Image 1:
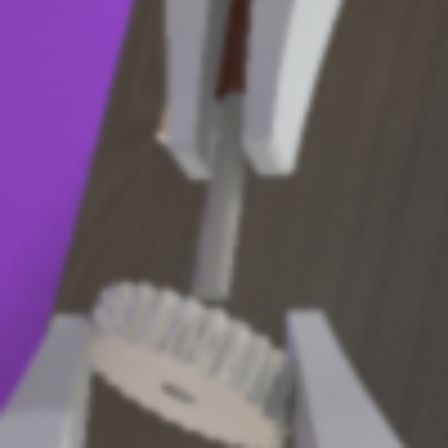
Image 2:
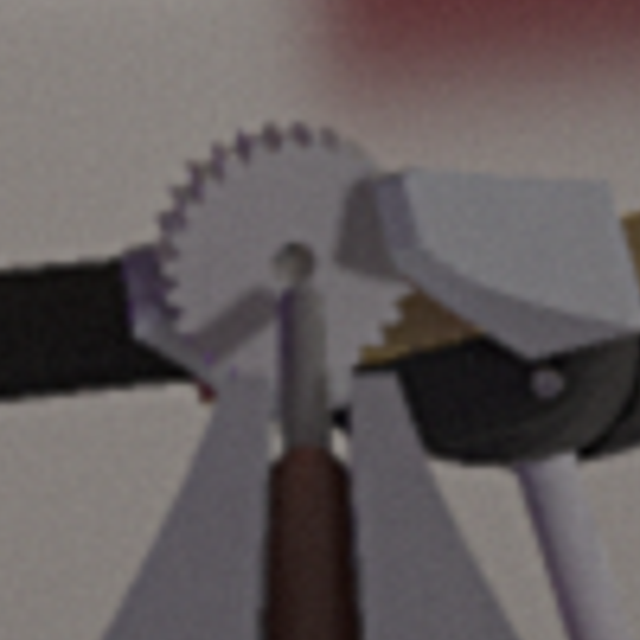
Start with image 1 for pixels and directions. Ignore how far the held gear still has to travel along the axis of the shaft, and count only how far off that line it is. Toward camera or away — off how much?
1.8 mm away from the camera.
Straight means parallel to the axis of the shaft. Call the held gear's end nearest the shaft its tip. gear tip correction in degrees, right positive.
-16
